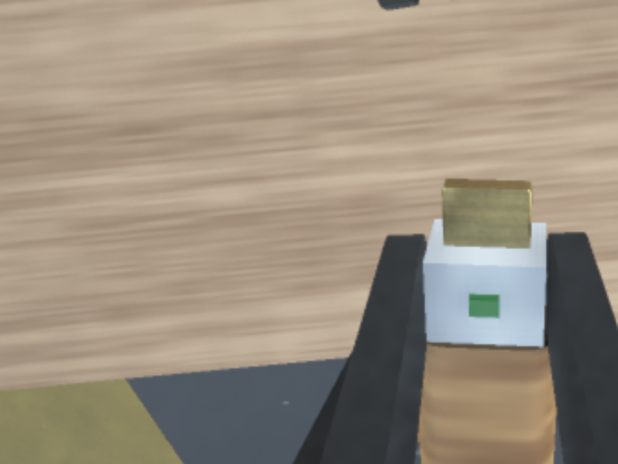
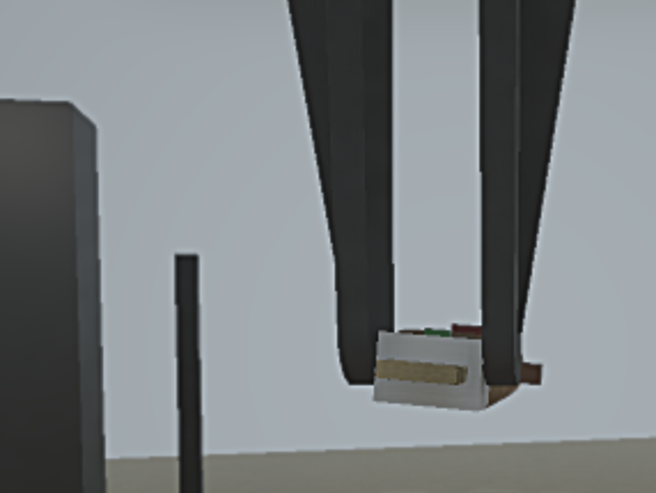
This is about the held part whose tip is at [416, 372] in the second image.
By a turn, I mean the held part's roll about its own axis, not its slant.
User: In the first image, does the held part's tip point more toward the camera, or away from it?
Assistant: toward
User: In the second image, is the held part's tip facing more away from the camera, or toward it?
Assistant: toward
